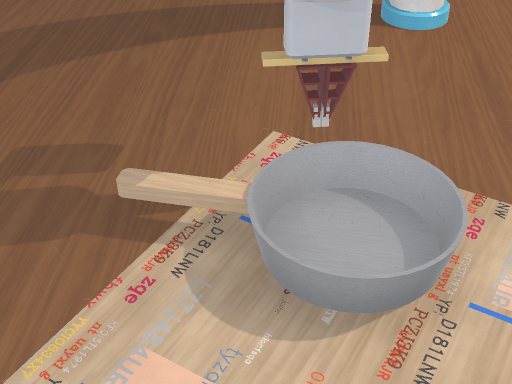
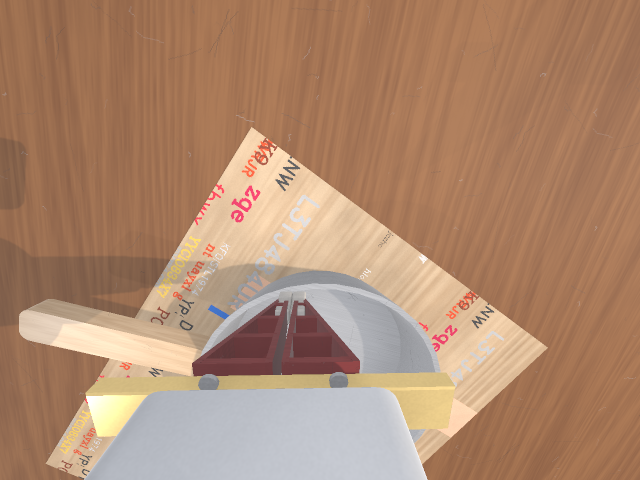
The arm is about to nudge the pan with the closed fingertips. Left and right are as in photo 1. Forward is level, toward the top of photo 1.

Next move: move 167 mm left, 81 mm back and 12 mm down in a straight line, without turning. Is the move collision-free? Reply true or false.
true
